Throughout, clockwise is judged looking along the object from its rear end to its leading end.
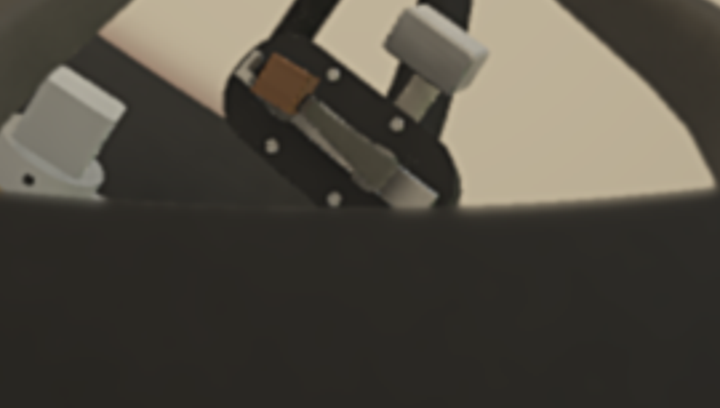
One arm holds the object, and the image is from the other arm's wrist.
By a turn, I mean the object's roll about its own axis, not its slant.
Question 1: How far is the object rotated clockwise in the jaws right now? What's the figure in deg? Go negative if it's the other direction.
7
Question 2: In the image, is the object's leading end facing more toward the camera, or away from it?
toward
